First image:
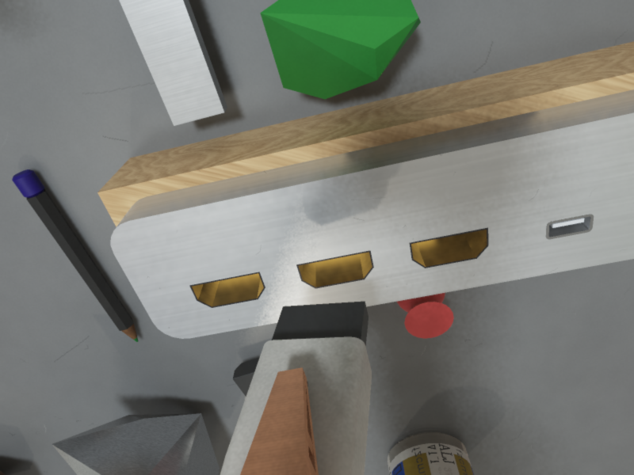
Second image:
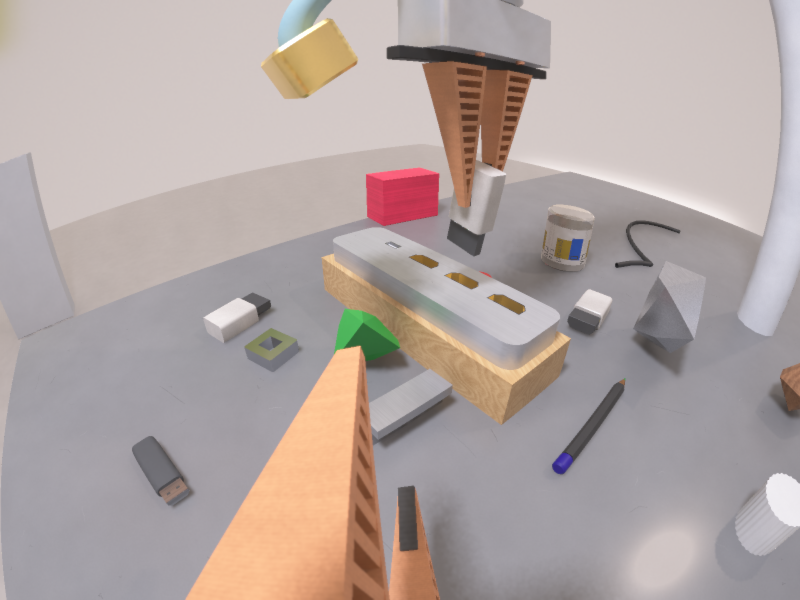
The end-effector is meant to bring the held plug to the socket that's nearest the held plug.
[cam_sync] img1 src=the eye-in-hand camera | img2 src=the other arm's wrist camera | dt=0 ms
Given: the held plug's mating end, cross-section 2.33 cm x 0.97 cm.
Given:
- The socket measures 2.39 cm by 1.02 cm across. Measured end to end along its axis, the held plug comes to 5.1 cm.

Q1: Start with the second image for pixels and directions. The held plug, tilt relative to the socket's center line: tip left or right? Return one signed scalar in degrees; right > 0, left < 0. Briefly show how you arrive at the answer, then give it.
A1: Tip at [465, 245]
50 mm back along its center line: [482, 169]
If it were straight, that would be at [470, 165]
The difference has a component of 11.7 px right
At about 1.78 px/mm, that's 11.7 / 1.78 = 6.6 mm
Its back end leans asin(6.6 / 50) = 8° that way, so its tip points left
=> -8
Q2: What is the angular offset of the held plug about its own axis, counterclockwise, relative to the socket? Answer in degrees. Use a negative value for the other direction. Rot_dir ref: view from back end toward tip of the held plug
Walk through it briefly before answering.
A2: Across its tip, its midline runs from [452, 237] to [478, 255]
Matched to the socket, that would run from [452, 237] to [478, 255]
So it's rolled about 0°
=> 0
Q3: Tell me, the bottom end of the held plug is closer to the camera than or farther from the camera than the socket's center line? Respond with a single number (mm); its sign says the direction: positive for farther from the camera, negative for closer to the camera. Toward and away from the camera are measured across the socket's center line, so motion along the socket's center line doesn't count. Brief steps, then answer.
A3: The second image: tip at [465, 245], socket at [463, 279]
The first image: tip at [326, 316], socket at [336, 271]
Let g be the gap along the axis, d the offset away from the second image's camera, and s the offset to the right in the second image
s ≈ -0.6 mm
In the second image it looks 20.9 mm out along the axis: 0.89 g + 0.46 d = 20.9
In the first image it looks -3.7 mm across the axis (right is positive): 0.75 d - 0.66 s = -3.7
Solving: g = 26.3 mm, d = -5.5 mm
=> -5.5
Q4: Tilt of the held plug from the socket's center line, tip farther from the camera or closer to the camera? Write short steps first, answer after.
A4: If it were straight, the held plug would be seen about 68° from end-on
It's seen about 61° from end-on
Its back end leans 68 - 61 = 7° closer to the camera, so its tip points farther from the camera
=> farther
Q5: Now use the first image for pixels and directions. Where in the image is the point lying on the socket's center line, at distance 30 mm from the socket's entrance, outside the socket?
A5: [341, 335]
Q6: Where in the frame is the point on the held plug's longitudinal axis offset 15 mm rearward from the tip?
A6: [318, 357]
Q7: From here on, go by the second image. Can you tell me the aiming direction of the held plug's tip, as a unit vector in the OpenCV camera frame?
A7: [-0.11, 0.78, 0.62]
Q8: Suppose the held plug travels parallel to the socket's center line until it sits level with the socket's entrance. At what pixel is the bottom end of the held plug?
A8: [461, 283]
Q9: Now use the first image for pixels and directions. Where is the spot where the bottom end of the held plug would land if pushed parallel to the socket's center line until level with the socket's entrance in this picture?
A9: [324, 262]
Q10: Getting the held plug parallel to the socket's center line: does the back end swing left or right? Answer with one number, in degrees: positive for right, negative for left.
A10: 10
